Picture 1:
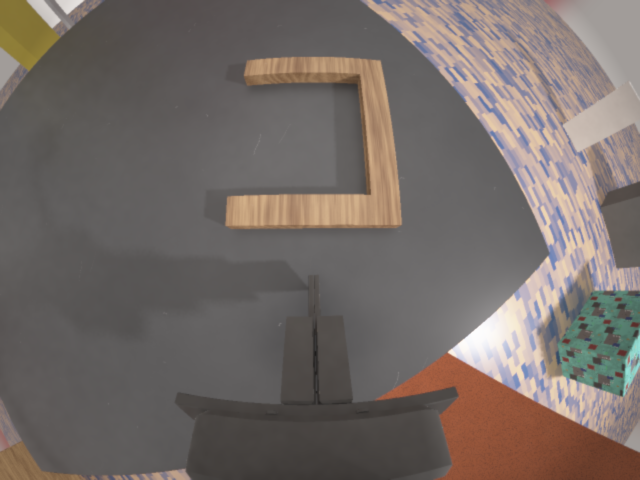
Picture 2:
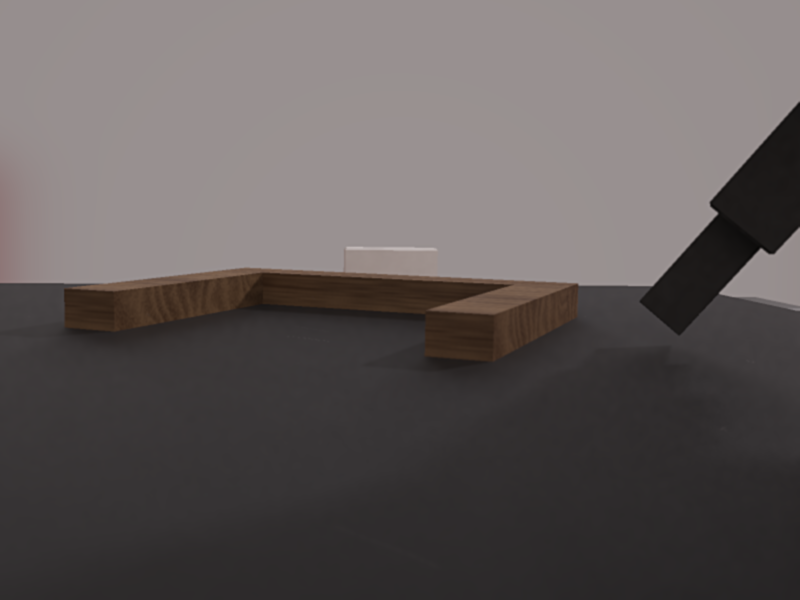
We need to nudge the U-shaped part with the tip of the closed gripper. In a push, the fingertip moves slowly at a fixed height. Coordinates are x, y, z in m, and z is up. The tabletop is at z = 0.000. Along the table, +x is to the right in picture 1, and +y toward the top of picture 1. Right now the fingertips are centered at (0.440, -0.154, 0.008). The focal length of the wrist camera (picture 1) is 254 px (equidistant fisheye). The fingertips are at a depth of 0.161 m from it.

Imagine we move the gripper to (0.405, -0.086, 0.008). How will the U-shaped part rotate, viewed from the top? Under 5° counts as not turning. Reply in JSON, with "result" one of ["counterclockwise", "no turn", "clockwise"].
{"result": "clockwise"}

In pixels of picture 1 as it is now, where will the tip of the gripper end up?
(263, 183)

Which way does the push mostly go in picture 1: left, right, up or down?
up

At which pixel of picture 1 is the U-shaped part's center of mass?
(333, 129)

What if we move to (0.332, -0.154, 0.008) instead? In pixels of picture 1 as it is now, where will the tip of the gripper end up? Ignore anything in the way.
(165, 278)
